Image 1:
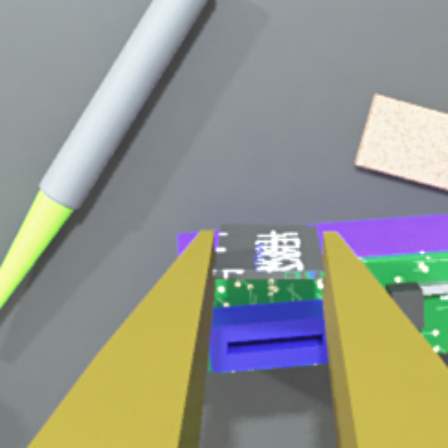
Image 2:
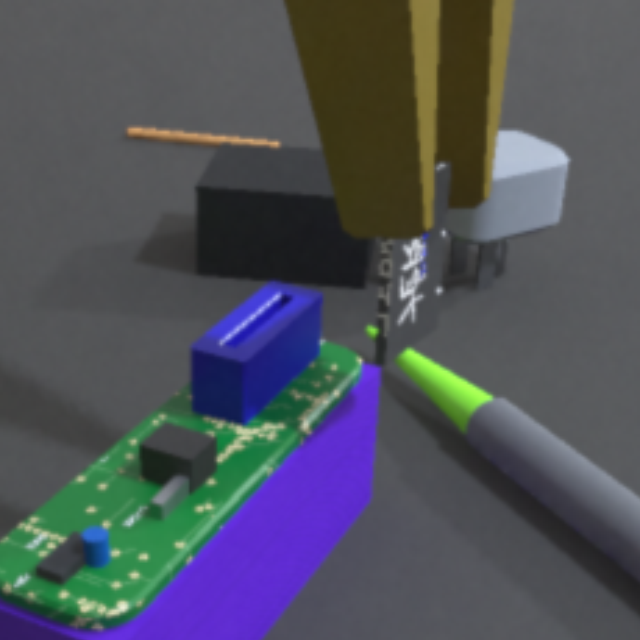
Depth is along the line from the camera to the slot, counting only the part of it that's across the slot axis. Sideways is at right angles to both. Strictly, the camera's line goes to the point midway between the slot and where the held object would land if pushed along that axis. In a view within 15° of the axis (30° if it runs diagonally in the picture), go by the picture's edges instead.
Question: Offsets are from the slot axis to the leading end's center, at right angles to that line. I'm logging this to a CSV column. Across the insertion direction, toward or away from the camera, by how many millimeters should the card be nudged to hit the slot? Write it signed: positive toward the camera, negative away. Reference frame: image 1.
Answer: -29.3
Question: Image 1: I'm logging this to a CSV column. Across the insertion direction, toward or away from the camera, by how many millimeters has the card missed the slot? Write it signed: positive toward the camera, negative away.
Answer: 29.3
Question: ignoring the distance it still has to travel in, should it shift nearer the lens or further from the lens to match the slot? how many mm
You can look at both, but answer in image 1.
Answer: further from the lens, 29.3 mm
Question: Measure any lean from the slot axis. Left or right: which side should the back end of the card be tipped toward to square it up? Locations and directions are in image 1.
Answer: Right
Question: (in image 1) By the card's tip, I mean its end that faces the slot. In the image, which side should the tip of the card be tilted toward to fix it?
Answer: Left
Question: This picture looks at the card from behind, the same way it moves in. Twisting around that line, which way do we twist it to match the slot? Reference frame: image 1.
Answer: Counterclockwise.
